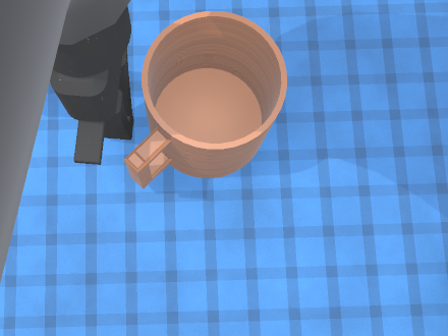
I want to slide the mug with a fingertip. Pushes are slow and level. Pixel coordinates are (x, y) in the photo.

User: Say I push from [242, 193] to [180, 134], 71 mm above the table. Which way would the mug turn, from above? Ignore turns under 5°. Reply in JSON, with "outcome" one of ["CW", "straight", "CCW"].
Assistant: {"outcome": "CW"}
